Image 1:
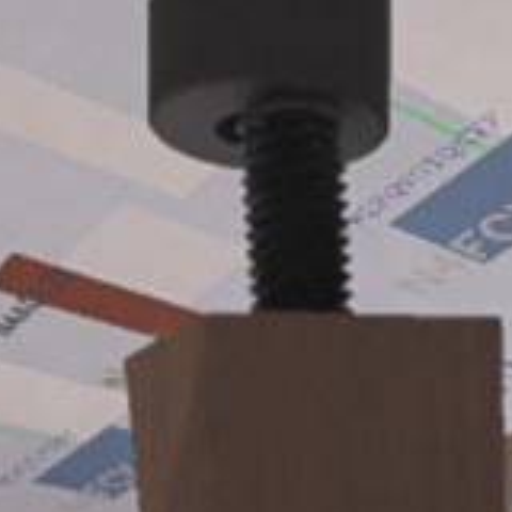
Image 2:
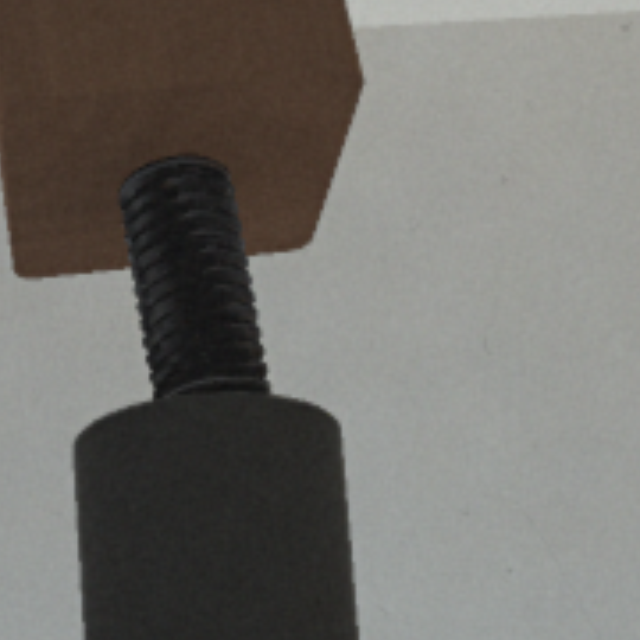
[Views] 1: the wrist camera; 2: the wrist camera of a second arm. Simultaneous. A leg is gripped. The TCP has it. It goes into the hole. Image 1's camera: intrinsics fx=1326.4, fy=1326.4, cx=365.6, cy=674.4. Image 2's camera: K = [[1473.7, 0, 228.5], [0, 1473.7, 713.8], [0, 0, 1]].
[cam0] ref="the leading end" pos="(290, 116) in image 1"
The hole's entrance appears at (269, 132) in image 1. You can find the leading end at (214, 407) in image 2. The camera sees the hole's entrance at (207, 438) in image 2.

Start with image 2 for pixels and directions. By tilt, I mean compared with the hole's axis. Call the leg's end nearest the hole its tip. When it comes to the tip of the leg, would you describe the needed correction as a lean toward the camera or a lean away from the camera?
Away
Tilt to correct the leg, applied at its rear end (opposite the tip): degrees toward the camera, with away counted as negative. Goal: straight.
1.6°
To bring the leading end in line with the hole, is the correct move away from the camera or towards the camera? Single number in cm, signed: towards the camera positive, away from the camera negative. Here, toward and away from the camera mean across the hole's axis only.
-0.59
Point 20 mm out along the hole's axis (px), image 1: (266, 343)
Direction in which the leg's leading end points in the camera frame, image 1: [-0.06, -0.99, -0.11]
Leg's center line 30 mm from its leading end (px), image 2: (155, 77)
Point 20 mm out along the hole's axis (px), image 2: (191, 219)
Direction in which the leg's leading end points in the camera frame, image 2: [0.17, 0.97, -0.16]
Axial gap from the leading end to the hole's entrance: 0.06 cm
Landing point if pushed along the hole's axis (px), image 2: (215, 414)
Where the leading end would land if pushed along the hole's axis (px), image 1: (290, 109)
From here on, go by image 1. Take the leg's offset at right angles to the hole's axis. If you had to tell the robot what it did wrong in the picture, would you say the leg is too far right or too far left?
I'd say it's too far right.
